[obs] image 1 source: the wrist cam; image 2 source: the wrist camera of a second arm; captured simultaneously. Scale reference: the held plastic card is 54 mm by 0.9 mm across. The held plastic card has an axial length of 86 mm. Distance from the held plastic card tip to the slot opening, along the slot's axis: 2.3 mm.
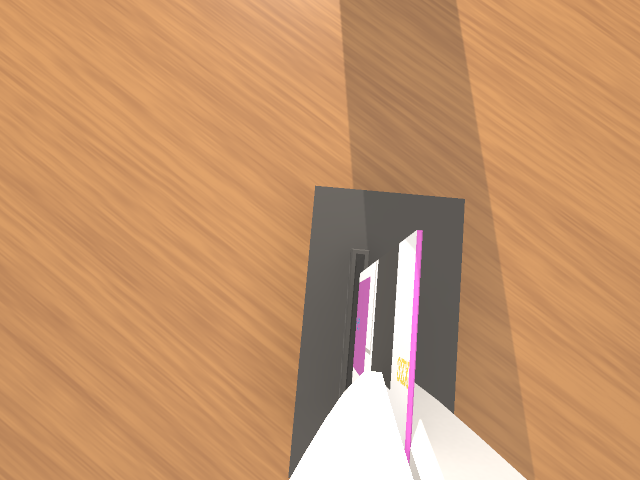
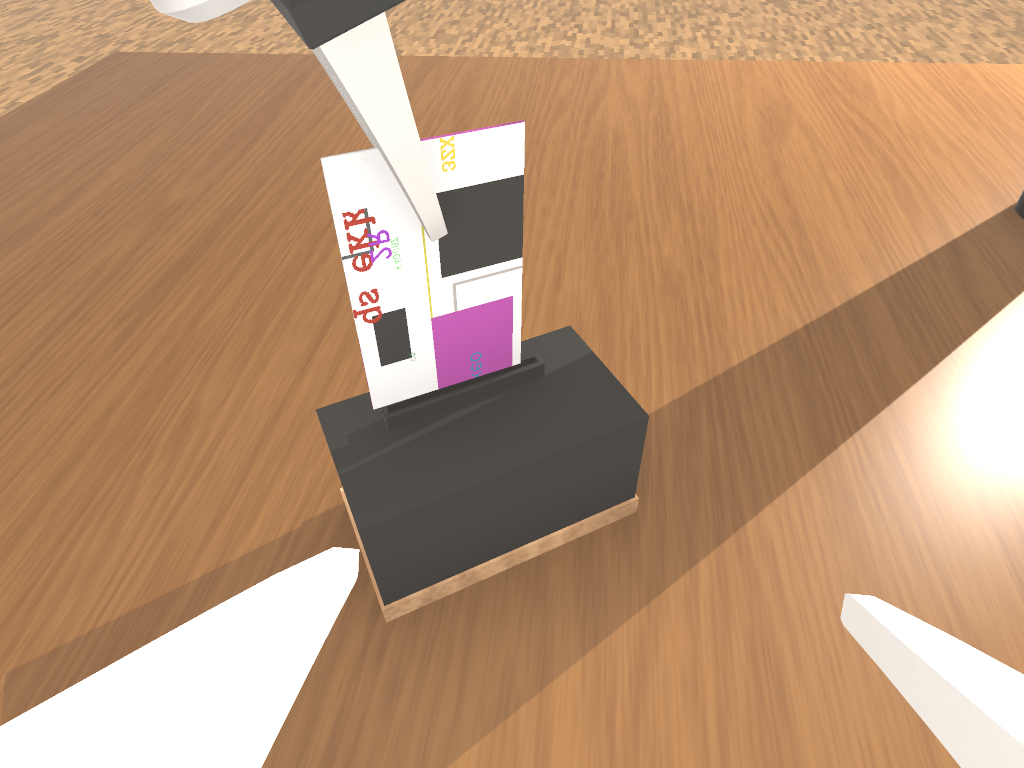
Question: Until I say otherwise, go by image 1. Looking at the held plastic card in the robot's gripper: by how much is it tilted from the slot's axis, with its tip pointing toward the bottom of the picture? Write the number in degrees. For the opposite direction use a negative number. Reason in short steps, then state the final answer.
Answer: Tip at [355, 354]
50 mm back along its center line: [376, 375]
If it were straight, that would be at [373, 382]
The difference has a component of 7.0 px toward the top of the picture
At about 4.58 px/mm, that's 7.0 / 4.58 = 1.5 mm
Its rear end leans asin(1.5 / 50) = 2° that way, so its tip points toward the bottom of the picture
=> 2

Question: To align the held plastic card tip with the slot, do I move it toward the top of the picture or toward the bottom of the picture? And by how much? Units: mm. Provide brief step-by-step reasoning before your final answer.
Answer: Tip at [355, 354], slot at [354, 335]
Gap along the axis ≈ 2.3 mm
Pushed straight in, it lands at [354, 353]
Its miss has a component of 17.3 px toward the bottom of the picture
Scale that way ≈ 3.0 px/mm
Offset = 17.3 / 3.0 = 5.8 mm
=> 5.8 mm up
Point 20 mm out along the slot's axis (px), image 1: [359, 341]
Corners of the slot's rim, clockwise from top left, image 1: [356, 253], [365, 254], [352, 421], [342, 420]
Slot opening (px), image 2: [464, 383]
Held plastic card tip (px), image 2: [449, 385]
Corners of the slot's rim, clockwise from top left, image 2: [386, 407], [534, 356], [538, 361], [388, 413]
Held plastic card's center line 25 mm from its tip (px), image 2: [444, 328]
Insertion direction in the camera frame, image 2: [0.03, 0.72, 0.70]
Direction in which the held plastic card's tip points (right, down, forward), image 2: [0.00, 0.72, 0.69]
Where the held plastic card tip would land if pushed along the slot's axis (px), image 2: [450, 389]
